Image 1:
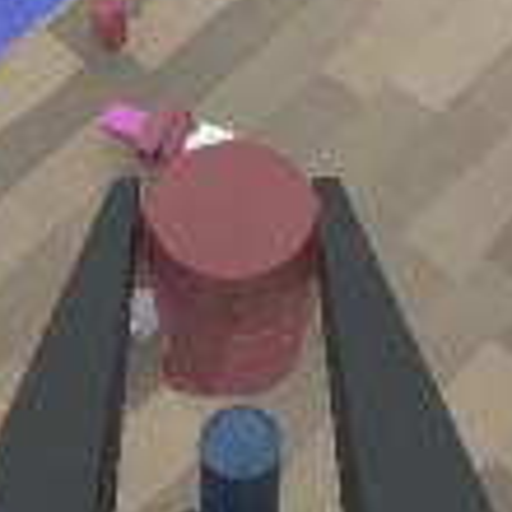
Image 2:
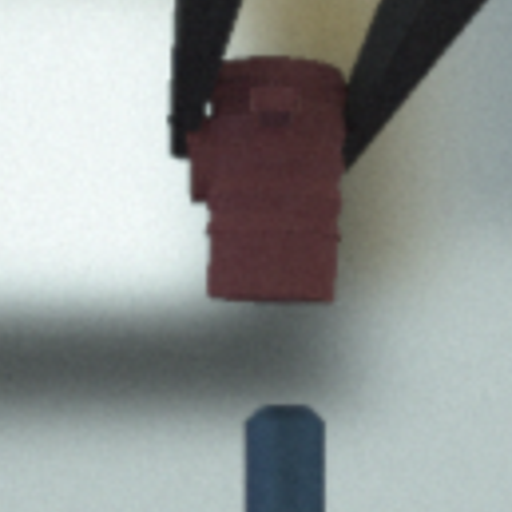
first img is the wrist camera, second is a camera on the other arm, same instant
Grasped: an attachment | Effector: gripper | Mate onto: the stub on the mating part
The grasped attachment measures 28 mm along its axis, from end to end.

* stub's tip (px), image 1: (240, 432)
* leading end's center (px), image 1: (234, 334)
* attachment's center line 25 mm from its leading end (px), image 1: (232, 224)
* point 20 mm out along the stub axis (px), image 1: (241, 337)
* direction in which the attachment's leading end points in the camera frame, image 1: [0.01, 0.55, 0.83]
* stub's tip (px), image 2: (285, 407)
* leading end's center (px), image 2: (271, 300)
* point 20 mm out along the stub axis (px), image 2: (284, 252)
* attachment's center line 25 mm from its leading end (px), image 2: (276, 101)
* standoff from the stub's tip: 14.7 mm
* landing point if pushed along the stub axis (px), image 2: (271, 411)
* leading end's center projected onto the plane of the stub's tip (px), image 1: (234, 402)

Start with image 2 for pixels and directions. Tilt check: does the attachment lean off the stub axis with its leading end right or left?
left

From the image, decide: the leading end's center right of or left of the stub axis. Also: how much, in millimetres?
left, 1.8 mm

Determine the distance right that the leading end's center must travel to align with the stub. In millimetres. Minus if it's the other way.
1.8

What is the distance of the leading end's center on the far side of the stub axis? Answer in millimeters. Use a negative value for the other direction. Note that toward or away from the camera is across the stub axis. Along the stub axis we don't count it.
4.1

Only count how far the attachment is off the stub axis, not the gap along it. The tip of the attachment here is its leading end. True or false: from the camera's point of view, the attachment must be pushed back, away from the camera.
False

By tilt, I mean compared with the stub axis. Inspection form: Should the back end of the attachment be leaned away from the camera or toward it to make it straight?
The back end should be leaned 9° away from the camera.

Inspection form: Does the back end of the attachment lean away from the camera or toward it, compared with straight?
The back end leans 9° toward the camera.

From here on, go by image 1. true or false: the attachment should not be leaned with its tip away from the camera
true

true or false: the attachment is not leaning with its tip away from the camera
false
